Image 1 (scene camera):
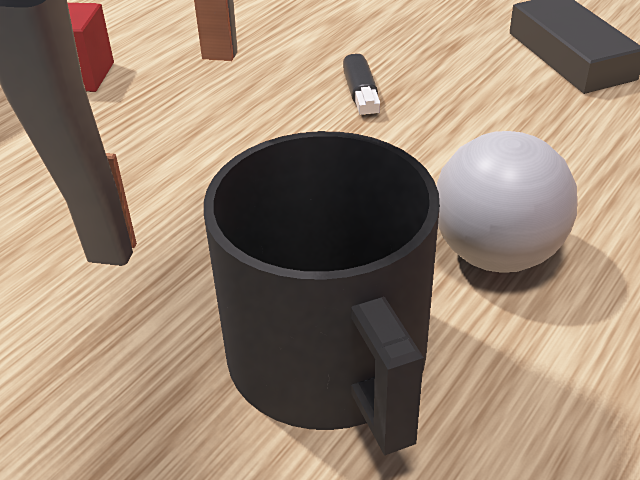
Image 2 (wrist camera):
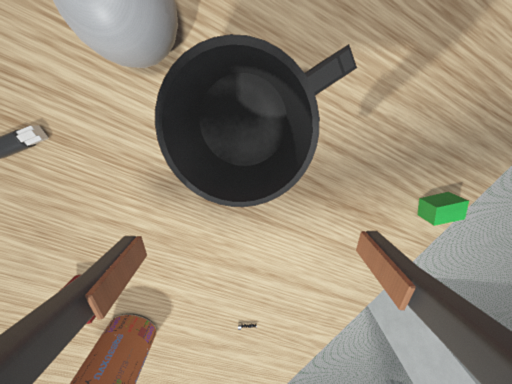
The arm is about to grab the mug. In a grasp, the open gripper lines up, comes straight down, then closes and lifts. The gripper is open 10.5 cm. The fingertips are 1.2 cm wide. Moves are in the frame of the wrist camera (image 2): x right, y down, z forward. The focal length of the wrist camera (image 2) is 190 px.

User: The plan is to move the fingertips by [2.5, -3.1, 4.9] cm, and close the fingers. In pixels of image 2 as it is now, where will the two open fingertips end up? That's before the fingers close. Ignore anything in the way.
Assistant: [216, 185] and [355, 183]

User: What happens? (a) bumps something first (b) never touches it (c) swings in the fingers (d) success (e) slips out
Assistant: a

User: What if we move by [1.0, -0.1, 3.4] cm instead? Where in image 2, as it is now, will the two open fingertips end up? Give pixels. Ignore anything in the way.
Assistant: [189, 229] and [346, 226]

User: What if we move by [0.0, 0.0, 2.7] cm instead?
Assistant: [170, 233] and [335, 229]

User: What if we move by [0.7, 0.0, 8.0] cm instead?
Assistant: [203, 220] and [318, 218]
